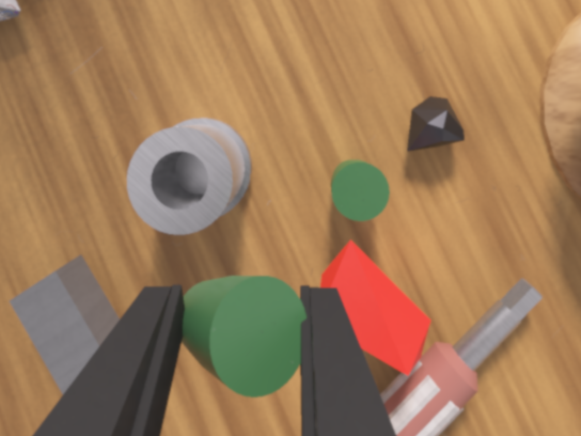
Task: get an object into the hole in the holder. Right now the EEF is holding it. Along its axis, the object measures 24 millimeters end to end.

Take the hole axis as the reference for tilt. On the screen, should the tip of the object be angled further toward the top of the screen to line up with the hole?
Yes

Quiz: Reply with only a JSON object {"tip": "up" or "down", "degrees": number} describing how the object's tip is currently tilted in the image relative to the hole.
{"tip": "down", "degrees": 15}

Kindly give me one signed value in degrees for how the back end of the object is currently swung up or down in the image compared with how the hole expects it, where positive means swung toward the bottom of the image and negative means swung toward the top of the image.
-15°

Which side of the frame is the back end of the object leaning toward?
Right

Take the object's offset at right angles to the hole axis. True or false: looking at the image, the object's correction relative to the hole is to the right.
False

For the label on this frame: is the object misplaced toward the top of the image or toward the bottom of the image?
Bottom
